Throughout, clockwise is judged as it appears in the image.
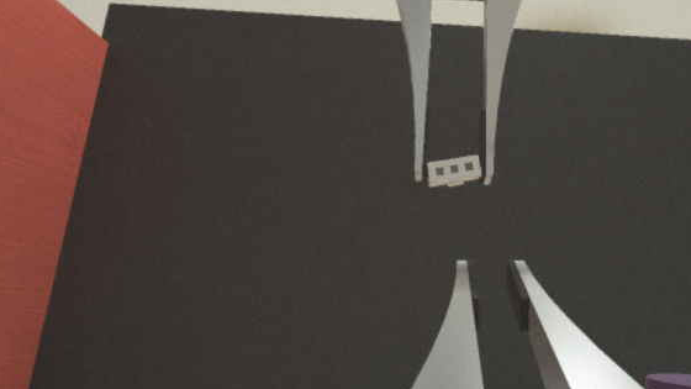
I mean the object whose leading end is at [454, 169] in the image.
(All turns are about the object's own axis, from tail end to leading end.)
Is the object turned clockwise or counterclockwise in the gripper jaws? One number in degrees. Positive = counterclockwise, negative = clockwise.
12.5
